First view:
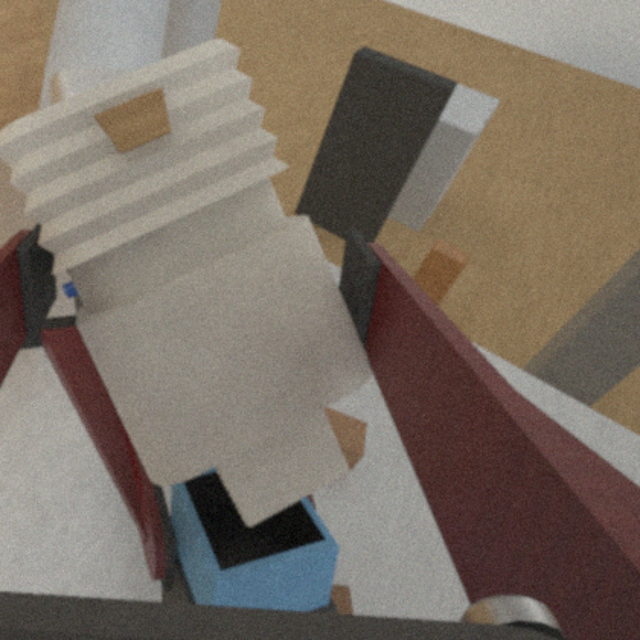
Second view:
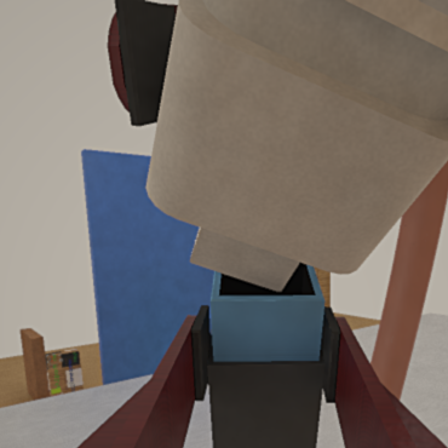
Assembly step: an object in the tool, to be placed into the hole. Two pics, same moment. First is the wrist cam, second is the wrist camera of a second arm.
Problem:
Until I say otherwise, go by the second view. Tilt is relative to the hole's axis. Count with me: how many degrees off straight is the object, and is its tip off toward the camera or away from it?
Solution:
24 degrees, away from the camera.
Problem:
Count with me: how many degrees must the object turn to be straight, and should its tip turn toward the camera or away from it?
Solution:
24 degrees, toward the camera.
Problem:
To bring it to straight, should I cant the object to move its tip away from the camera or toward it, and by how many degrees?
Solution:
Tip toward the camera, 24°
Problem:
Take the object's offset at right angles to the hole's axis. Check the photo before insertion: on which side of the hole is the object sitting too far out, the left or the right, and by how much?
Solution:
The left, 6.0 mm
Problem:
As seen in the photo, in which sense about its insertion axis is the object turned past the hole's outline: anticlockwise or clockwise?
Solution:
clockwise
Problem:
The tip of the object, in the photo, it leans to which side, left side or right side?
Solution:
left
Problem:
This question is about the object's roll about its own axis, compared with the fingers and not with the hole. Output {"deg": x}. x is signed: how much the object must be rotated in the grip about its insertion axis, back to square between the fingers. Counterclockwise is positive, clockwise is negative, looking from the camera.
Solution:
{"deg": -13}
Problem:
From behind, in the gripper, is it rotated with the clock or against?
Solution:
against
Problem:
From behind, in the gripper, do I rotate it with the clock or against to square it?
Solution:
with
